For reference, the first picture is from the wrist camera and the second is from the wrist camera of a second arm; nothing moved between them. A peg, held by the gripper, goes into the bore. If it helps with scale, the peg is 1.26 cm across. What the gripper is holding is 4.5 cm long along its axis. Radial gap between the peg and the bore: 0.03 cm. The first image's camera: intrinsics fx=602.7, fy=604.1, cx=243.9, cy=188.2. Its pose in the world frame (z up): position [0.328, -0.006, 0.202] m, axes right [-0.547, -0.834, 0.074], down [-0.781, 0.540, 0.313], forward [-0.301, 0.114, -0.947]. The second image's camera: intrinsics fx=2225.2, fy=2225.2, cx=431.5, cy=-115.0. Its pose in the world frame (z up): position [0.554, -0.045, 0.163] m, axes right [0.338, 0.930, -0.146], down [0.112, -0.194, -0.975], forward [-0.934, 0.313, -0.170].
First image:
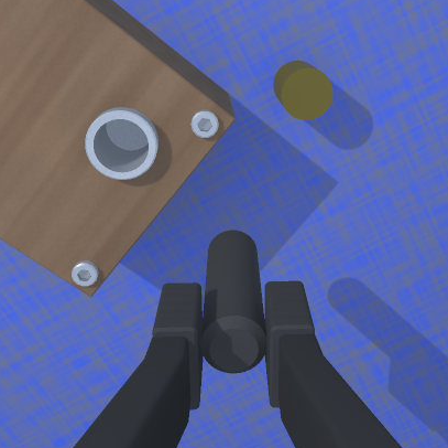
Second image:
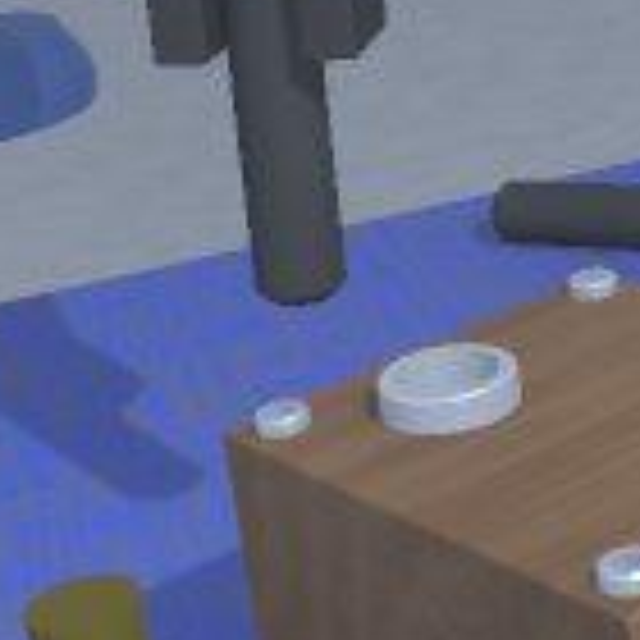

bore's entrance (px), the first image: [121, 146]
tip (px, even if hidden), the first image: [232, 250]
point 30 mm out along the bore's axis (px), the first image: [102, 184]
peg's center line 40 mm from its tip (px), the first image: [233, 334]
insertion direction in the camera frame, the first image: [-0.07, -0.31, 0.95]
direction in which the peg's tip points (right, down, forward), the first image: [-0.02, -0.31, 0.95]
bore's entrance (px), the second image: [446, 370]
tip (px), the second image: [302, 293]
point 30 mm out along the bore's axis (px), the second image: [409, 134]
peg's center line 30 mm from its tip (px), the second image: [277, 81]
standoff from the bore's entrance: 0 mm
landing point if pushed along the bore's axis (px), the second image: [302, 296]
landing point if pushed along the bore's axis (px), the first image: [232, 249]
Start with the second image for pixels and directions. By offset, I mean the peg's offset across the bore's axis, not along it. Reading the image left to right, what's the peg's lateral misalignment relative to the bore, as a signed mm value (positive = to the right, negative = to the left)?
-17 mm
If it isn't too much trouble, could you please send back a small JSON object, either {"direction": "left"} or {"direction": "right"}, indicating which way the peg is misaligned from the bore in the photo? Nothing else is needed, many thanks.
{"direction": "left"}
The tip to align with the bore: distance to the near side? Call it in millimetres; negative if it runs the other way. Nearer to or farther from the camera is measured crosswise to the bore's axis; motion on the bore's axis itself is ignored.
+35
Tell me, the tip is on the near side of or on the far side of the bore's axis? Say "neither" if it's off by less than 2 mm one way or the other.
far side
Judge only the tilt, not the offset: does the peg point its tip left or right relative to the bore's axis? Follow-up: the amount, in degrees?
left, 3°
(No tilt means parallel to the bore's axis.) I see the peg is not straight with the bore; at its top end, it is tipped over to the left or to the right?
It is tipped to the right.
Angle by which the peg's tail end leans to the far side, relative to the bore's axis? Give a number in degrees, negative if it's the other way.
-1
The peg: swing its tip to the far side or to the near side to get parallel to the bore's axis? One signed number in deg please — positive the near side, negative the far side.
+1
